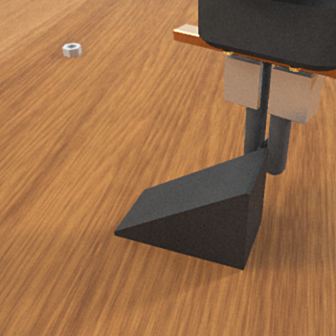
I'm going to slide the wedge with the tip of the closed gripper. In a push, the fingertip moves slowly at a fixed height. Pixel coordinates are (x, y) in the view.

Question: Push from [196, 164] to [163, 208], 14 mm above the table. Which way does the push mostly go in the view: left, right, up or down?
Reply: down

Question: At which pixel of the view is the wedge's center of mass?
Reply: [207, 209]

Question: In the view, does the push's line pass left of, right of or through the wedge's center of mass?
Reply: Left of it

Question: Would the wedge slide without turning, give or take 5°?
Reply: No.
